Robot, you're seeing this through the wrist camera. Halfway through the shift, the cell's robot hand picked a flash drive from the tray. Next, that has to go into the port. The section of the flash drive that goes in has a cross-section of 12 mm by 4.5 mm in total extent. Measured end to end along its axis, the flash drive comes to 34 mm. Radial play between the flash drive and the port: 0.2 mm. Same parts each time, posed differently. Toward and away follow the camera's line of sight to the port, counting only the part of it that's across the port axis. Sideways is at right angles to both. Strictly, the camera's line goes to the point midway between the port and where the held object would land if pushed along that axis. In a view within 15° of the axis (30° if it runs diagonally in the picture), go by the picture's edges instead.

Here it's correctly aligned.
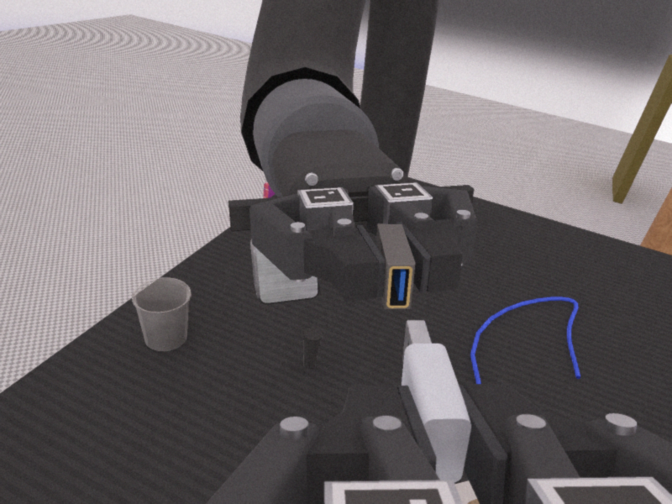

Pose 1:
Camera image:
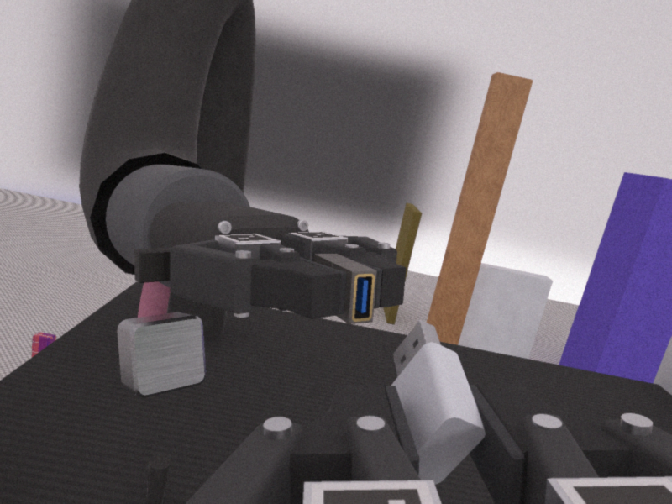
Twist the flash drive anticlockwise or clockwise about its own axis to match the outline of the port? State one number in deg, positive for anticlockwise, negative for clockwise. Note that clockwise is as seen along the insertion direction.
22

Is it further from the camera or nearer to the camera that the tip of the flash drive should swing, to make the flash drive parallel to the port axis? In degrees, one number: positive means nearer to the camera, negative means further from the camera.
12

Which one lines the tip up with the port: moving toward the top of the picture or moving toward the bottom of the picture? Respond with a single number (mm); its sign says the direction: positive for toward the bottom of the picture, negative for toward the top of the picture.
-3.3

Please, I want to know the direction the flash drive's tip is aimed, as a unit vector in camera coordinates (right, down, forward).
[-0.03, -0.46, 0.89]

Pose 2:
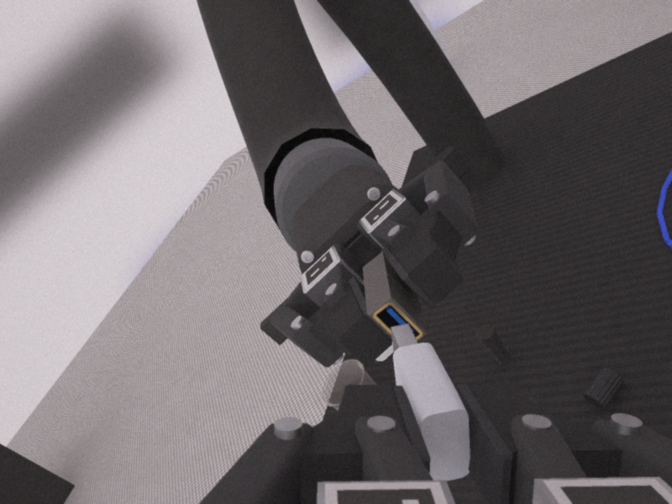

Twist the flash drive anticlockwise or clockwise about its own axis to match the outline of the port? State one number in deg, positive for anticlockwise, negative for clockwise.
35

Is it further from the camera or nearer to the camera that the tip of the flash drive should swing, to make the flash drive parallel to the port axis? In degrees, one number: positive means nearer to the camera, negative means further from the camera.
1

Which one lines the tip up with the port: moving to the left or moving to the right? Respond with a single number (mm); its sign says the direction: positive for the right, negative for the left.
0.0

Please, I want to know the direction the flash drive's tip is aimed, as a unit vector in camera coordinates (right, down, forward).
[-0.13, -0.40, 0.91]

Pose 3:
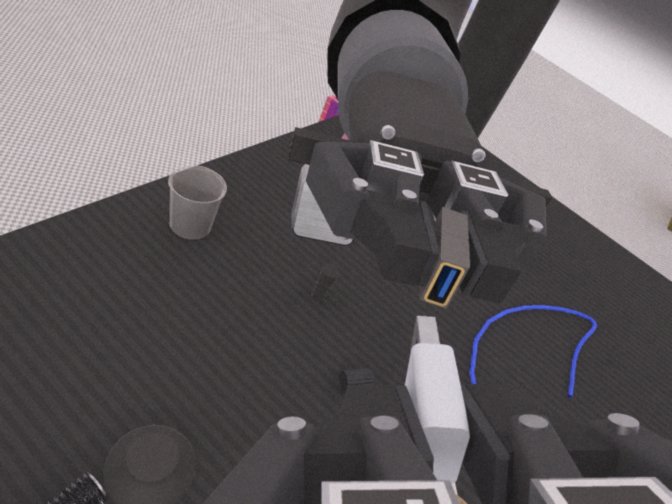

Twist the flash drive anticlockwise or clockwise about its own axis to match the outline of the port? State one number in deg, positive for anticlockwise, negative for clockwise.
-13

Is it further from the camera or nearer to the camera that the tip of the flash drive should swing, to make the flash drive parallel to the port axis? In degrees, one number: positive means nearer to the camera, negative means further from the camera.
2

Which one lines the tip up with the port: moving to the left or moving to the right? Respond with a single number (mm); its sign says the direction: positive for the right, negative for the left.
4.8

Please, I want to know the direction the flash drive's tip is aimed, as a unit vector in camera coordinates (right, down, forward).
[0.05, -0.54, 0.84]

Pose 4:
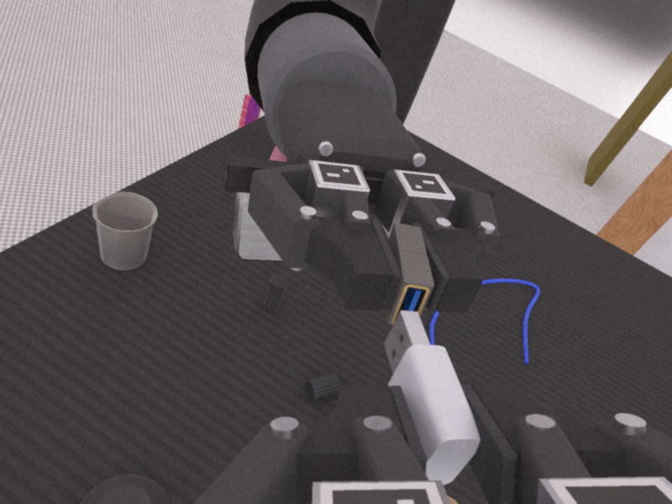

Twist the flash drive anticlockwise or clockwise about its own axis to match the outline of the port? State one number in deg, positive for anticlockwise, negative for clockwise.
3

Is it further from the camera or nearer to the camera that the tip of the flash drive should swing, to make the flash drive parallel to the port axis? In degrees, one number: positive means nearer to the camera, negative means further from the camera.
-7

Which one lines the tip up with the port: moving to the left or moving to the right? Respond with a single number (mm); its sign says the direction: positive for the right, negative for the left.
3.2

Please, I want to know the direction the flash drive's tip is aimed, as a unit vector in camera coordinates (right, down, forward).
[-0.16, -0.64, 0.75]

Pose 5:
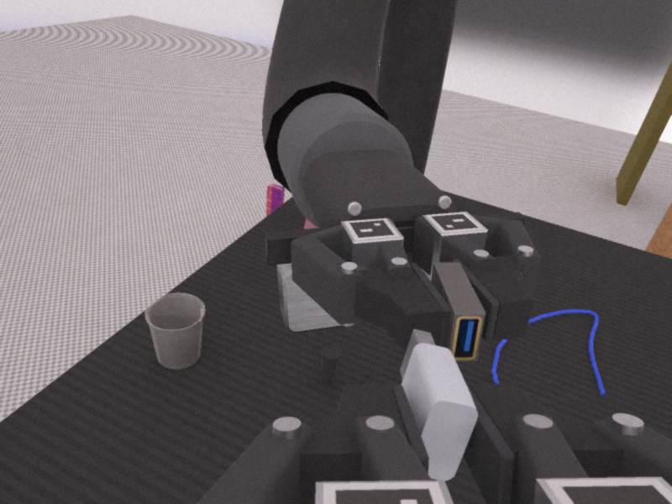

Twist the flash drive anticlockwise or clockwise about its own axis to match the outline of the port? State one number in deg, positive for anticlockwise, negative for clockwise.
13

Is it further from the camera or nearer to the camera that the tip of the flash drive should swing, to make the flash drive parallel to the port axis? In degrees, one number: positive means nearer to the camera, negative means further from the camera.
9

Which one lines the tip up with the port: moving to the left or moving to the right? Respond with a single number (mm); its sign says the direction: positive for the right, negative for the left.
13.3

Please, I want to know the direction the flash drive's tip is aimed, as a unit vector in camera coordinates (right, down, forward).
[-0.01, -0.31, 0.95]

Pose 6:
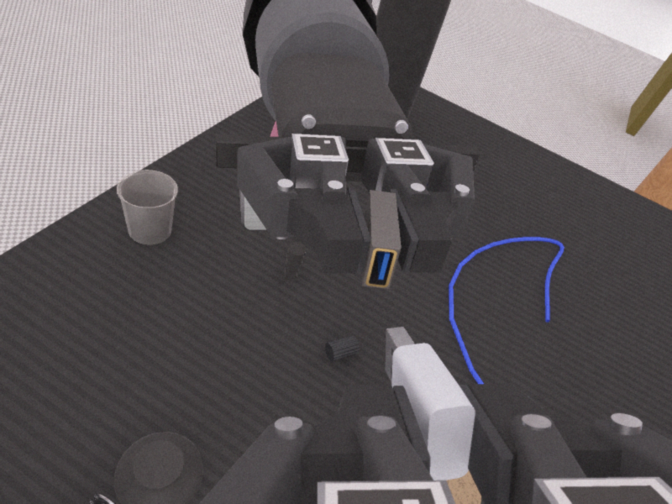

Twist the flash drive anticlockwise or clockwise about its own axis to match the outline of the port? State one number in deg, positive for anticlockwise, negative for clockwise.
-7

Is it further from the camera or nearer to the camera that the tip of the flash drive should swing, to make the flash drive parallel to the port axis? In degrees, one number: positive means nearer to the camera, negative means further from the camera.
17

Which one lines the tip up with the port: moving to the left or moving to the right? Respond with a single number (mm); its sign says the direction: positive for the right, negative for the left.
-2.2

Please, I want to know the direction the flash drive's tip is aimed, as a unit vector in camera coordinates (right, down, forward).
[-0.20, -0.36, 0.91]

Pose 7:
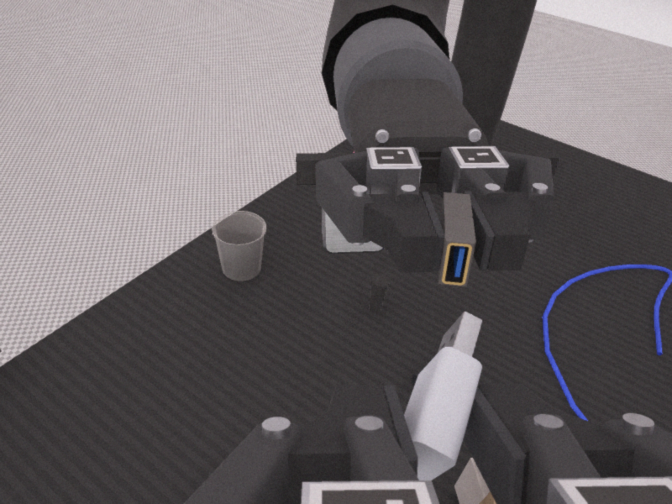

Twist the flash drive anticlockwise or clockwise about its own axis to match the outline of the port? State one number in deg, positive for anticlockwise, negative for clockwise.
18

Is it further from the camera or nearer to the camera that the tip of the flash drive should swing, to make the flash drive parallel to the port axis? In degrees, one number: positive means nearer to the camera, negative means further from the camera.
-8

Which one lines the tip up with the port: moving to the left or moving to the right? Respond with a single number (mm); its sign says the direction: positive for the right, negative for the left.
-0.4

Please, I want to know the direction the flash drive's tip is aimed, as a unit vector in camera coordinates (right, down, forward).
[0.39, -0.67, 0.63]
